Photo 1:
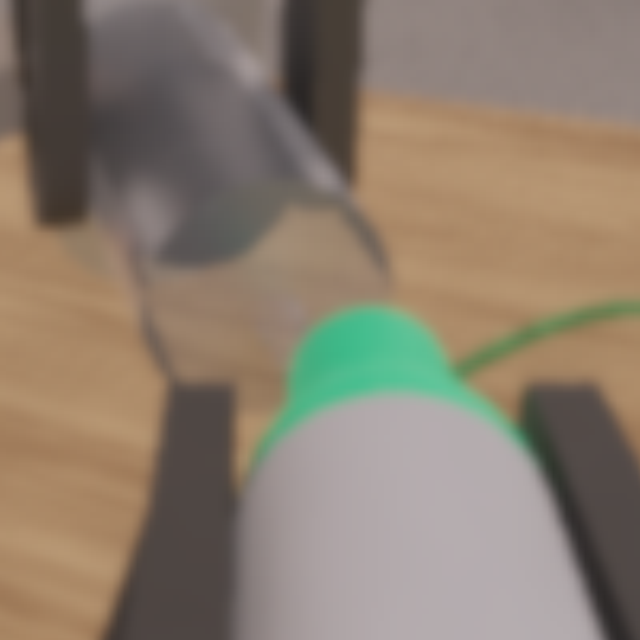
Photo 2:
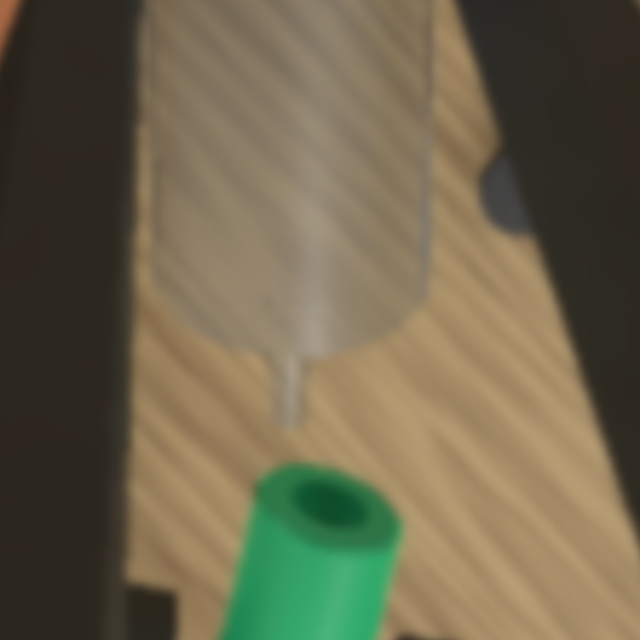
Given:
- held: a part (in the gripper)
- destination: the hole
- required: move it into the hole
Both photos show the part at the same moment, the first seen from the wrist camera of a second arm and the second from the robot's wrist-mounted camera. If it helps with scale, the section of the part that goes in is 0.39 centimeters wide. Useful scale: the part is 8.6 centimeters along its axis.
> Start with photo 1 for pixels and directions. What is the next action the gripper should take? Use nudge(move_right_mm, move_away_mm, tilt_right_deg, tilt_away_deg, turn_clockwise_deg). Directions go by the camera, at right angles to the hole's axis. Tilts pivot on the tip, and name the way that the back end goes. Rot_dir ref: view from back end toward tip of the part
nudge(4.8, -0.5, 12, 10, 0)
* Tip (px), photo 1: [307, 371]
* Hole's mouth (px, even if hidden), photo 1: [369, 383]
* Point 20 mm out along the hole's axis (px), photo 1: [358, 310]
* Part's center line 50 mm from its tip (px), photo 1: [187, 156]
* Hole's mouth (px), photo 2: [330, 504]
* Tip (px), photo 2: [289, 417]
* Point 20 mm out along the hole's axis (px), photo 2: [383, 279]
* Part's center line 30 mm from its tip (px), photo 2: [289, 92]
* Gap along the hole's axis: 6.2 mm
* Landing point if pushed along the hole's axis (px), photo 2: [273, 486]
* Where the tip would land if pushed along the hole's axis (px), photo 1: [308, 396]
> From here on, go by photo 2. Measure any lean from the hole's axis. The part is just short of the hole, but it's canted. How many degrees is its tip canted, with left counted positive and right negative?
-11°
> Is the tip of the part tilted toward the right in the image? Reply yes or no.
yes
